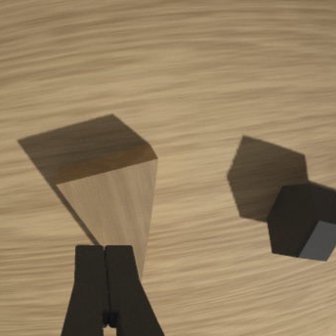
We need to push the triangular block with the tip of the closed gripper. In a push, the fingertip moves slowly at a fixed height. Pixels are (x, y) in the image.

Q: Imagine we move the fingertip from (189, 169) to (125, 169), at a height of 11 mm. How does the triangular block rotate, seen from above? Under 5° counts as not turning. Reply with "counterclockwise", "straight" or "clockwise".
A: counterclockwise
